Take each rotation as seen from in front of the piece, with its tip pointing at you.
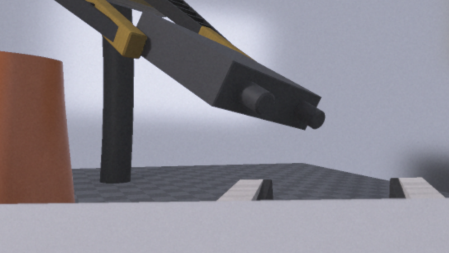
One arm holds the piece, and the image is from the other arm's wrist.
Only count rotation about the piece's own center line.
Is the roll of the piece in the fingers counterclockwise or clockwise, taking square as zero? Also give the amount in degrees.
Clockwise, 7 degrees

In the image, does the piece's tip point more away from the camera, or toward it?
Toward
